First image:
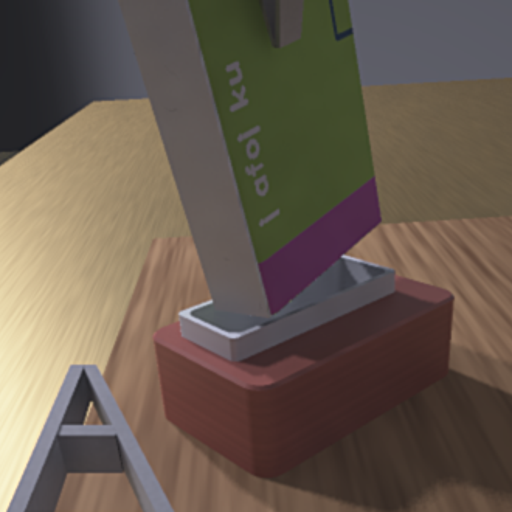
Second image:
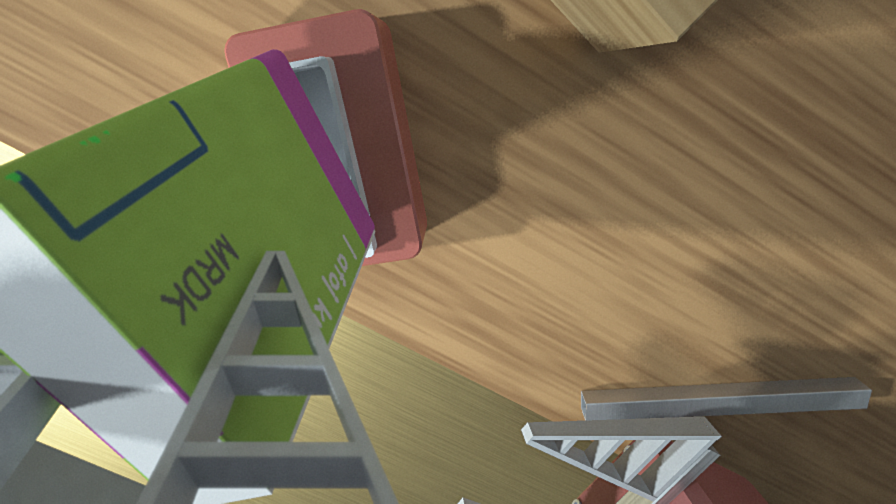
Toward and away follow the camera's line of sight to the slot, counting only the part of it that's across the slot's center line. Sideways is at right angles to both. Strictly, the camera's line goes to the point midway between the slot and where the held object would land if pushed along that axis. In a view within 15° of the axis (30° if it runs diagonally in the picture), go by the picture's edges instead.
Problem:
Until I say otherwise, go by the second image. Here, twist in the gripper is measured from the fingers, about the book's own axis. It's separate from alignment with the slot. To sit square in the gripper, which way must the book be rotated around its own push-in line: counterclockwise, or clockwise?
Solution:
It must be rotated clockwise, by 21.8 degrees.
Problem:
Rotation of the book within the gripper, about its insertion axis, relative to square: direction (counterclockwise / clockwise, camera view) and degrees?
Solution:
counterclockwise, 21.8°
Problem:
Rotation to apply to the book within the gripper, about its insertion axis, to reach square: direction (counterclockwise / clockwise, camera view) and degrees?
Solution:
clockwise, 21.8°
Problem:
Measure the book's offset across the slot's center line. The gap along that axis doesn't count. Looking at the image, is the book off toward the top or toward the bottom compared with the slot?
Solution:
It's off toward the top of the image.
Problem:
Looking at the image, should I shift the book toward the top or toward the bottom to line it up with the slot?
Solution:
Shift it toward the bottom of the image.
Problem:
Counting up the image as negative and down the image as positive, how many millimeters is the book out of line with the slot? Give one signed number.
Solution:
-4 mm
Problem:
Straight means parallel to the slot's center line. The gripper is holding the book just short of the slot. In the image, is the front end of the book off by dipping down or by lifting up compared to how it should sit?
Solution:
up
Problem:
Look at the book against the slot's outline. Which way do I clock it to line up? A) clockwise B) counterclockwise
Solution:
A
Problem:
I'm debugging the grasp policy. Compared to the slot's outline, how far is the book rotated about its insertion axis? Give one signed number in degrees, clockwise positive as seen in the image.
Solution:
-11.4°
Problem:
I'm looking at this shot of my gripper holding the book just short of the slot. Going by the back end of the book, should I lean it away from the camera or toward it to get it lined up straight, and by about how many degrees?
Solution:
Toward the camera, 6.8°
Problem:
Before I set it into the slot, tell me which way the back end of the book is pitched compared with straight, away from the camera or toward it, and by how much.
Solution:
Away from the camera by 6.8°
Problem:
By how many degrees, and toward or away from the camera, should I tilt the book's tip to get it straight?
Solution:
6.8 degrees, away from the camera.
